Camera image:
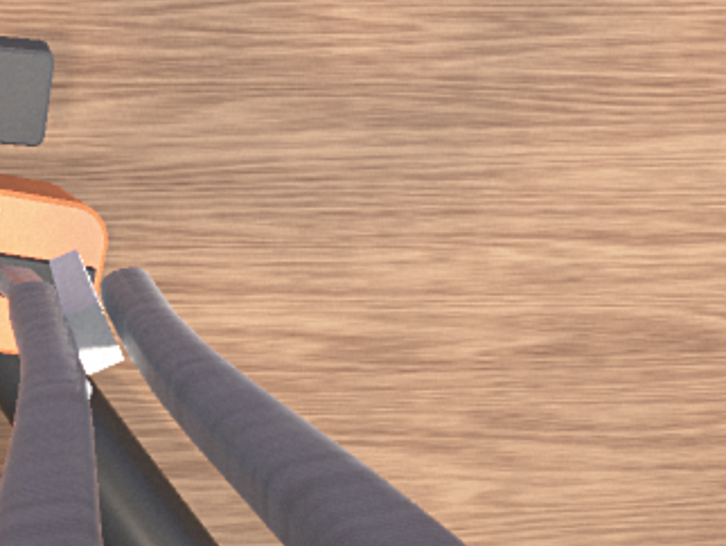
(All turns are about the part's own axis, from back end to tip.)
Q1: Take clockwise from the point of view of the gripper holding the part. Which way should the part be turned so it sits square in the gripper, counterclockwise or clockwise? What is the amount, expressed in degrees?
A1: Clockwise, 17.5 degrees
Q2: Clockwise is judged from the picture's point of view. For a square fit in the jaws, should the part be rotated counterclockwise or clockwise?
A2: Clockwise
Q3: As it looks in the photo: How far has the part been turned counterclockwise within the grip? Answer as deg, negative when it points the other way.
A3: 17.5
